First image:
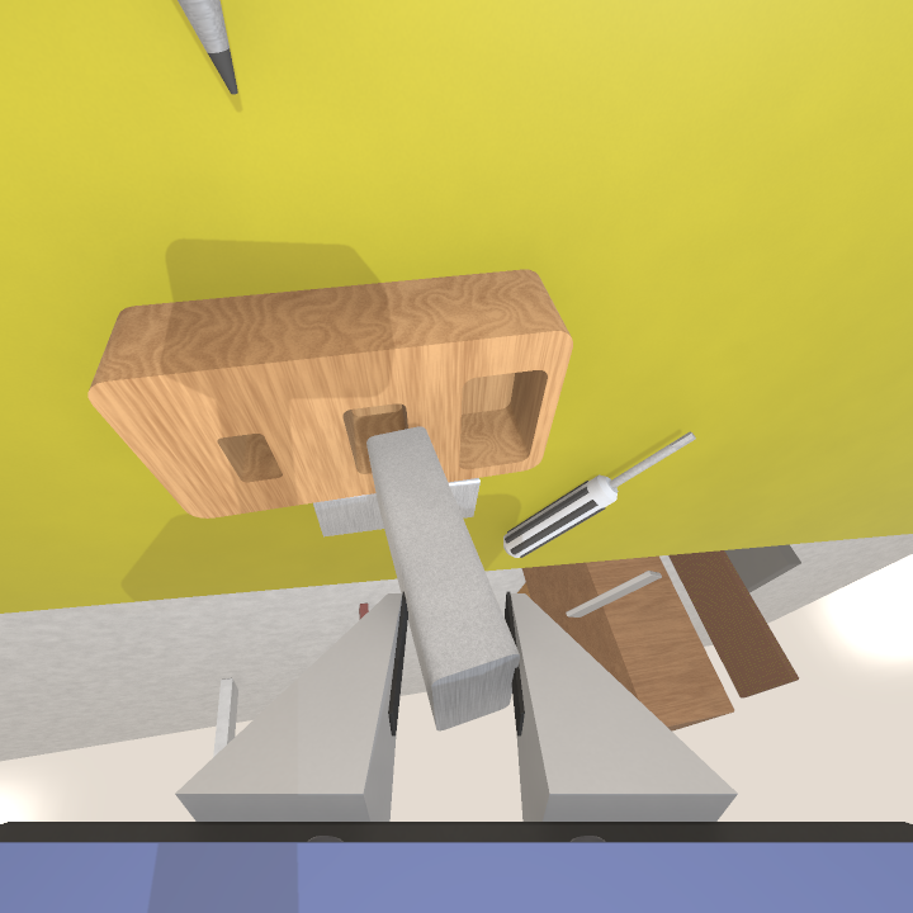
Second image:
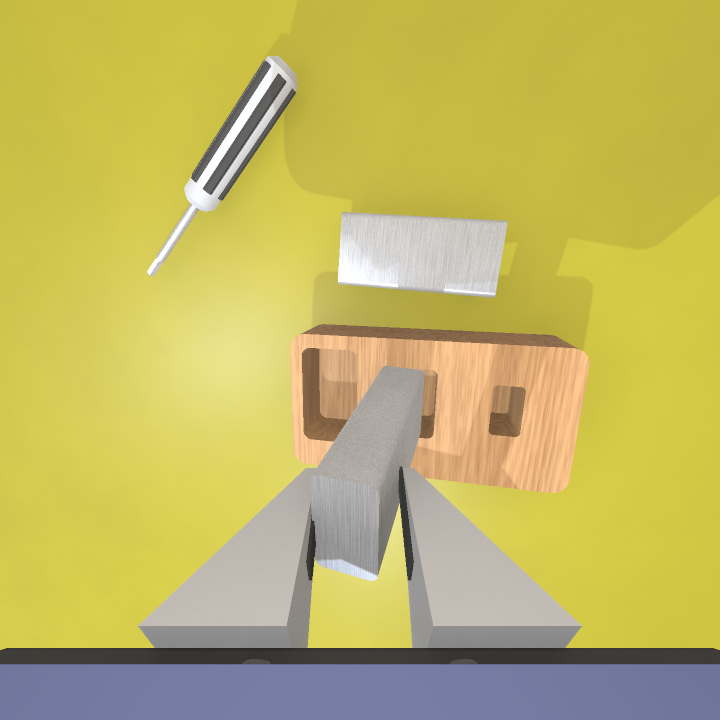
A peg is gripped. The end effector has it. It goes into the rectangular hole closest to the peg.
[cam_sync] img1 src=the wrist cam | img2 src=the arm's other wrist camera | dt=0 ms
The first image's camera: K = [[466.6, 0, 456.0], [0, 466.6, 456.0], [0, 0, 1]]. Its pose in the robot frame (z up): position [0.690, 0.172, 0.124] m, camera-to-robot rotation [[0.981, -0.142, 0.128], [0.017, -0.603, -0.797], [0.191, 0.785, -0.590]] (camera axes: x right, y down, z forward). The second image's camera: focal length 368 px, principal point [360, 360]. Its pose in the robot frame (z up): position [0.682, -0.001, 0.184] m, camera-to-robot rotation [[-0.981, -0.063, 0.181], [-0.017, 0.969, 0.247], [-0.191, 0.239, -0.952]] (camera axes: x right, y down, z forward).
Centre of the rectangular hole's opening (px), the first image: [380, 441]
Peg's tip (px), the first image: [401, 469]
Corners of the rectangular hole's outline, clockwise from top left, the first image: [341, 410], [405, 402], [412, 467], [358, 475]
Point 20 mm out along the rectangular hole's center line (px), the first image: [386, 494]
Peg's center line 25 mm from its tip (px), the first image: [421, 531]
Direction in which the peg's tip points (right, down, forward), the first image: [-0.30, -0.67, 0.68]
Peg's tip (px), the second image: [401, 401]
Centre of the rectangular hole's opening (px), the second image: [414, 403]
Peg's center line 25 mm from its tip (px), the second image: [386, 434]
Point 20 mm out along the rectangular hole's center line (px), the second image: [411, 421]
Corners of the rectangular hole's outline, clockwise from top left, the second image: [394, 367], [438, 370], [433, 439], [392, 435]
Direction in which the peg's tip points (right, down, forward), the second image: [0.30, -0.37, 0.88]
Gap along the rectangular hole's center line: 9.0 mm
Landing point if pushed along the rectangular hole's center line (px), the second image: [402, 394]
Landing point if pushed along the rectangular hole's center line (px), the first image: [397, 446]
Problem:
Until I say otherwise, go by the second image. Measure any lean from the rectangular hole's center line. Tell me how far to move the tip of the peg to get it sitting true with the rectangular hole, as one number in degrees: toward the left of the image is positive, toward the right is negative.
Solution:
5.6°
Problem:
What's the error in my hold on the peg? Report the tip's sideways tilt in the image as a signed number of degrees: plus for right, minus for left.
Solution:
5.6°
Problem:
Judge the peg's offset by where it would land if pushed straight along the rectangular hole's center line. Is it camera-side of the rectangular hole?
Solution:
Yes.
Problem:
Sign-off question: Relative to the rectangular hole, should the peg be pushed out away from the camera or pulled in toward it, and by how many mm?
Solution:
Out away from the camera, 3.0 mm
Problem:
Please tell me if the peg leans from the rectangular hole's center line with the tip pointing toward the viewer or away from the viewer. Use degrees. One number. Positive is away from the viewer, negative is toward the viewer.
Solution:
-9.2
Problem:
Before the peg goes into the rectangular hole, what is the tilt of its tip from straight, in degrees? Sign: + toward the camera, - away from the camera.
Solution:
+9.2°
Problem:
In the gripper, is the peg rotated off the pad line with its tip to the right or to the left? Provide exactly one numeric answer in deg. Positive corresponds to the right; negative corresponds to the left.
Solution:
17.7
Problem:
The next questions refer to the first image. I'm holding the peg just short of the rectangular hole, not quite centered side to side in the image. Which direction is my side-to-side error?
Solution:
Rightward.
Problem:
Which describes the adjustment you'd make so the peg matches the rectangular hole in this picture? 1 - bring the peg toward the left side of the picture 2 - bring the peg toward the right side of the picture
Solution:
1
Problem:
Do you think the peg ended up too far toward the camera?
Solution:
No
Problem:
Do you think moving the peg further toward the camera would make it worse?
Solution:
No
